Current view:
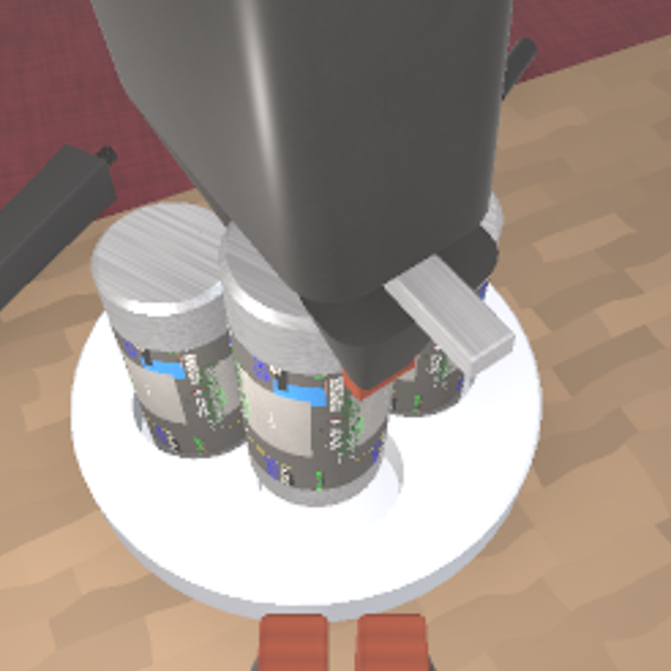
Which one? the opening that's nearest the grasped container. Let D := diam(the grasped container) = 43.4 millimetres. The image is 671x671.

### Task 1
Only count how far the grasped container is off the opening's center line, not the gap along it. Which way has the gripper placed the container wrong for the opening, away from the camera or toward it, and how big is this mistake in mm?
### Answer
Toward the camera, 3 mm.
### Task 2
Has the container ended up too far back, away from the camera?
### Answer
No
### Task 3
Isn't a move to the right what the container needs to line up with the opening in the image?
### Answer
Yes
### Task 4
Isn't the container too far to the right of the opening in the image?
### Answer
No
